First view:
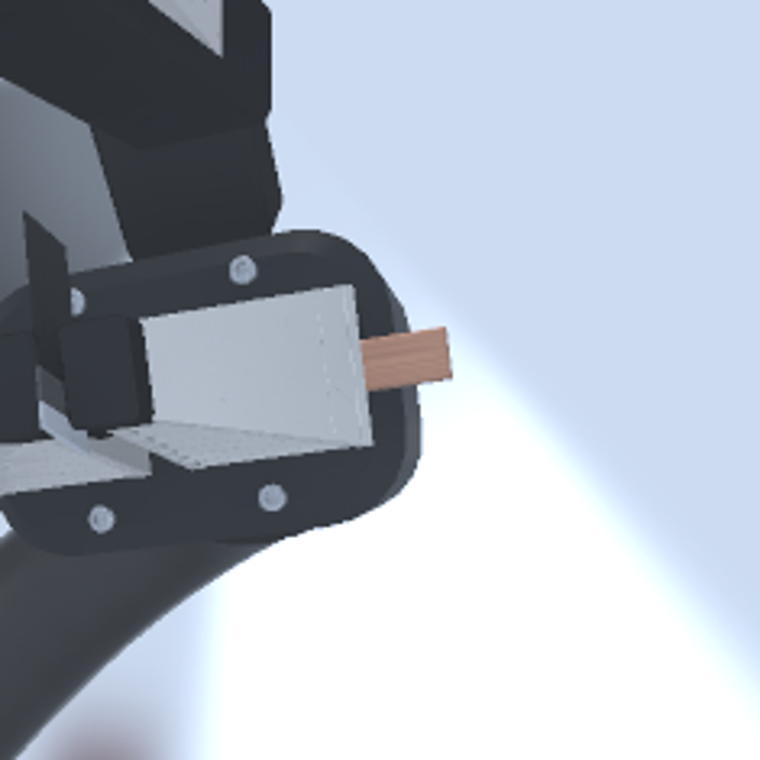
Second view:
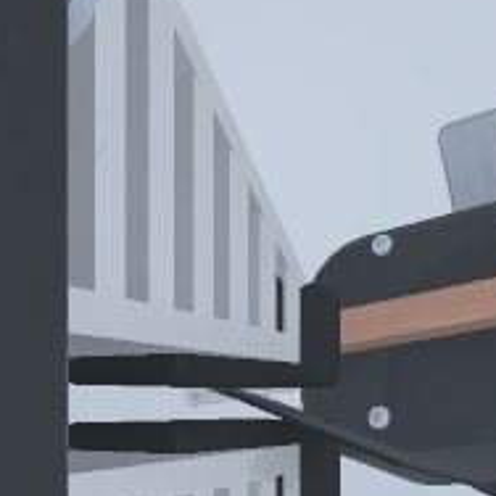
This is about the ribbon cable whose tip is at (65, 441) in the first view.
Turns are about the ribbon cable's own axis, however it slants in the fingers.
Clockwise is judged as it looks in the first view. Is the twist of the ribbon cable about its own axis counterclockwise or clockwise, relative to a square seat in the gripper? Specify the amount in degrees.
13.9° counterclockwise
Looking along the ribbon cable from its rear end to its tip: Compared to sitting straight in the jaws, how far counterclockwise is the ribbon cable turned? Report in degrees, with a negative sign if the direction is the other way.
-13.9
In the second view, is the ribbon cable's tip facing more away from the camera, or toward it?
Away
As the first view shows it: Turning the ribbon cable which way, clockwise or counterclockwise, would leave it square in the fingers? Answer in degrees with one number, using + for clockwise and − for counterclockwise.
+13.9
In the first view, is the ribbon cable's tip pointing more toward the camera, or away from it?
Toward
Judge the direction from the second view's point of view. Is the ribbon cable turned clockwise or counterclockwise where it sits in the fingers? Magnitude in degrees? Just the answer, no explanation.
13.9° clockwise
